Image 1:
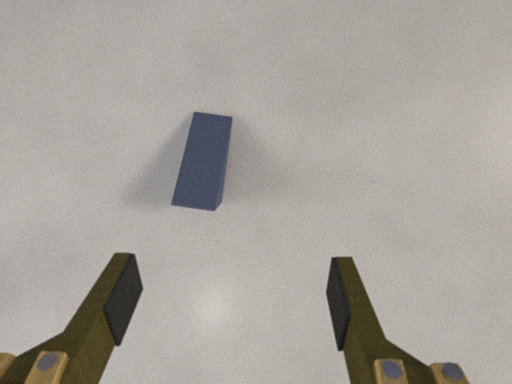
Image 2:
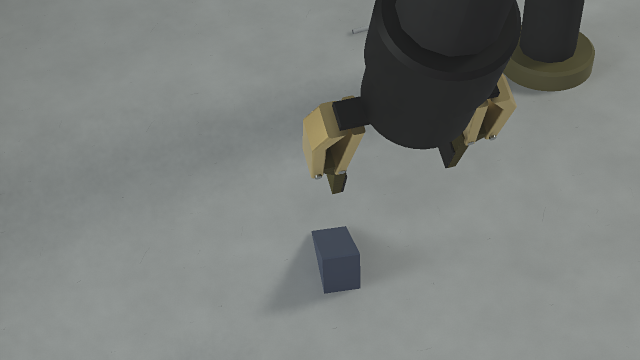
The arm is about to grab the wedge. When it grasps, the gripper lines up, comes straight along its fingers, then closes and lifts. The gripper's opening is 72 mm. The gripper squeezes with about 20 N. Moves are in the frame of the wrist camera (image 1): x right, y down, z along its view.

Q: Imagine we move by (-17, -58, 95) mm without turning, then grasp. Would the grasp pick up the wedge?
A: No
